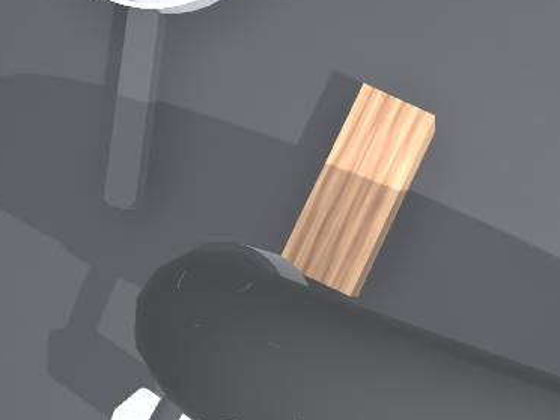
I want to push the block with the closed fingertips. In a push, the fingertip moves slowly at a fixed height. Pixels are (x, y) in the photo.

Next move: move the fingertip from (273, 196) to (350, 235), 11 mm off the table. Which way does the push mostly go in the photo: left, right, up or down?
right

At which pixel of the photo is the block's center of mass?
(360, 193)

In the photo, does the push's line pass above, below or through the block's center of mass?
Below it

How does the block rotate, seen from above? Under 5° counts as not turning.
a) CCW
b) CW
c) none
a
